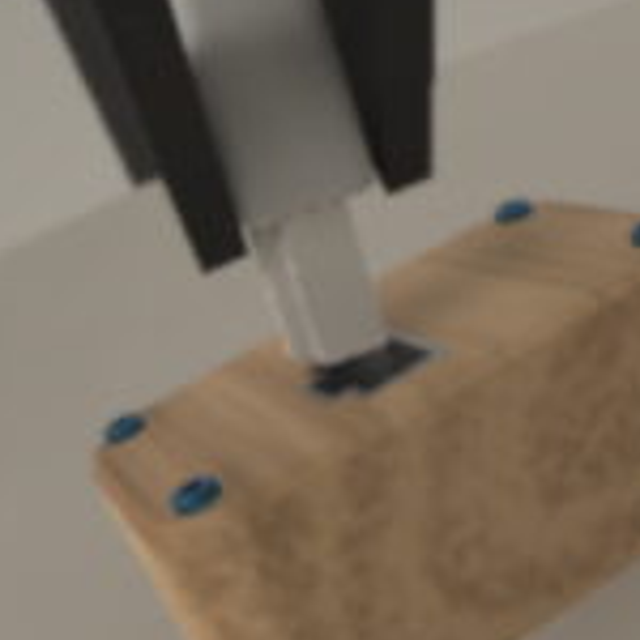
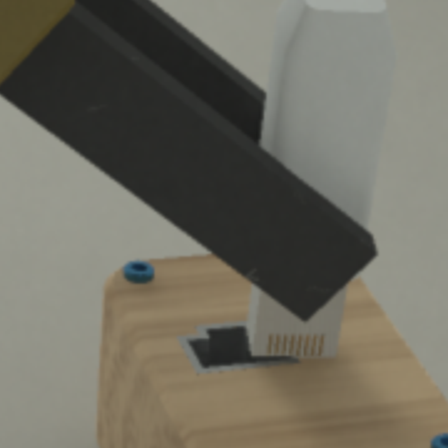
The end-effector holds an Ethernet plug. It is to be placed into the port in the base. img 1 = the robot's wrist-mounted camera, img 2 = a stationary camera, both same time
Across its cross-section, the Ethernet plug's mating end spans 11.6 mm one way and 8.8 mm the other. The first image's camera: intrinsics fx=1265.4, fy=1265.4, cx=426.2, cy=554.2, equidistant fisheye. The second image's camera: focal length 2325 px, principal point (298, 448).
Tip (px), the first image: (345, 342)
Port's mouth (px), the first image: (373, 361)
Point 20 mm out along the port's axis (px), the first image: (288, 170)
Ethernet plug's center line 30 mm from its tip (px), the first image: (254, 52)
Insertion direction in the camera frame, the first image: [0.36, 0.80, 0.47]
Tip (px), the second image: (290, 342)
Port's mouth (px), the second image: (238, 349)
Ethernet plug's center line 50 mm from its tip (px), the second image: (338, 22)
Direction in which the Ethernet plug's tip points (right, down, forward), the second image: [-0.12, 0.76, 0.64]
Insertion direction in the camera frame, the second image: [-0.09, 0.83, 0.55]
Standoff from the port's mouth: 1 mm
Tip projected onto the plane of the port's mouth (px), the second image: (290, 346)
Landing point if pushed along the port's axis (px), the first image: (347, 347)
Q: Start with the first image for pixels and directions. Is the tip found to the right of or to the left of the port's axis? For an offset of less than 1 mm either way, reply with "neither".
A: Left
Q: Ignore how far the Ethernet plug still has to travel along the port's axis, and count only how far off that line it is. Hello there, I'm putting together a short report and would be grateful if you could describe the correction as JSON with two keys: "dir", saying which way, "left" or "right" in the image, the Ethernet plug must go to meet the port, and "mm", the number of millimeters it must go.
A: {"dir": "right", "mm": 2}
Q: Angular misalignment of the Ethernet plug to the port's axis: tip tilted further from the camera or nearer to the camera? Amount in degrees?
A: Nearer, 1°
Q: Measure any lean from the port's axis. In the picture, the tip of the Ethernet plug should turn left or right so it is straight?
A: right
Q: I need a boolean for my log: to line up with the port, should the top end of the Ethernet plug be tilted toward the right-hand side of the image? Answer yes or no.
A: no
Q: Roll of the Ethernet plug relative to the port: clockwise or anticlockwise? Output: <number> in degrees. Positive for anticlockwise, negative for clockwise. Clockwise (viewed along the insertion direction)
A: -12
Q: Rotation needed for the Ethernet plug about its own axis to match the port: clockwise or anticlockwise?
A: Anticlockwise
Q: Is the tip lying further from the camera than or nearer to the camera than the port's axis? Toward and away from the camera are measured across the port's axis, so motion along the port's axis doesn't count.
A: Further
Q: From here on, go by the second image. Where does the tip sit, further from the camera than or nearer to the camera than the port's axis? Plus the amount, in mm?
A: Further, 2 mm
